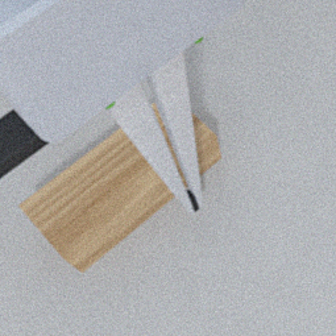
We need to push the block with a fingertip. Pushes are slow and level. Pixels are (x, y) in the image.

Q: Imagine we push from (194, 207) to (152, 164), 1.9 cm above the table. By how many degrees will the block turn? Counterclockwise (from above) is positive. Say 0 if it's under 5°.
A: 14
